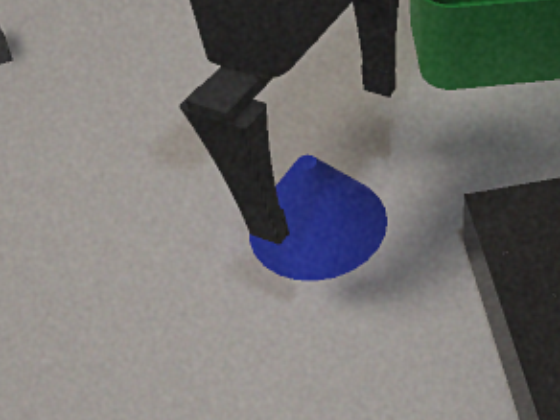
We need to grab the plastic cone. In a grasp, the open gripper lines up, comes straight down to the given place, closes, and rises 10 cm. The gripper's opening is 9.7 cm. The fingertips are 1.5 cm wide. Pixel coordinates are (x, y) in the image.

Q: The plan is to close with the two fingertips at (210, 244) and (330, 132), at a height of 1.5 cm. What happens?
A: It slips out as the fingers close.
